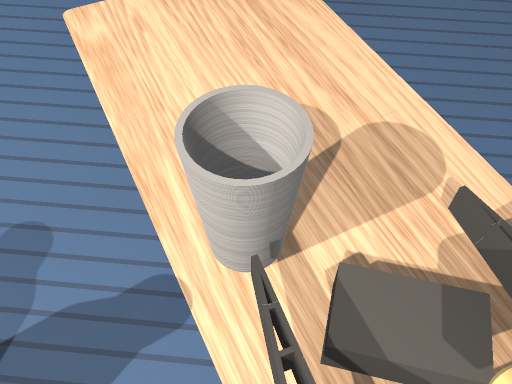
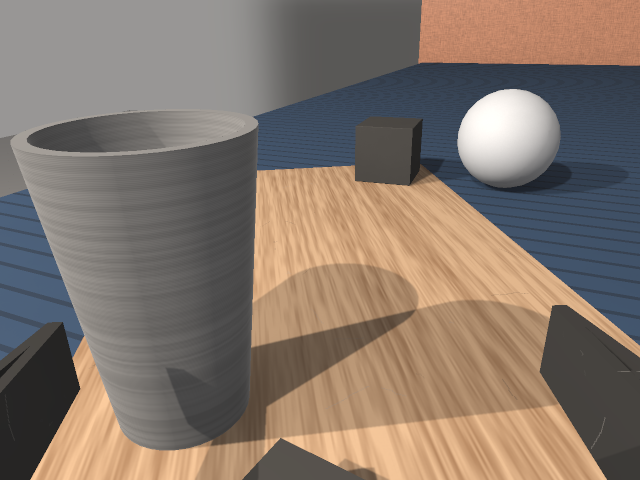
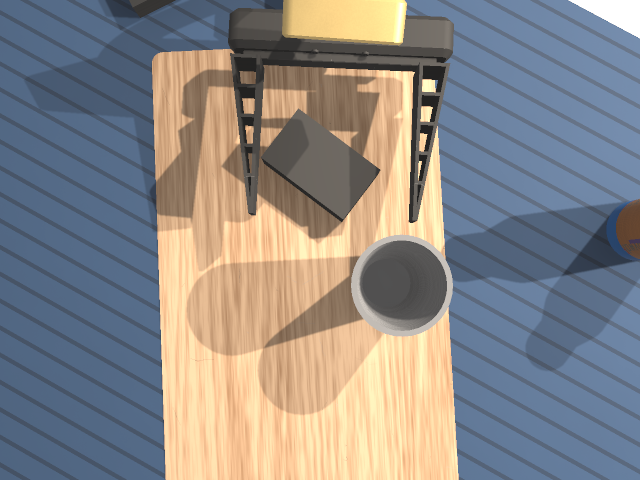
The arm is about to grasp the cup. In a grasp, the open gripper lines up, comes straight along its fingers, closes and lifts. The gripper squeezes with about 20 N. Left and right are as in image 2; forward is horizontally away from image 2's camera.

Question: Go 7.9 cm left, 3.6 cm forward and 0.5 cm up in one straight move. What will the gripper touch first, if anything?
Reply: The cup
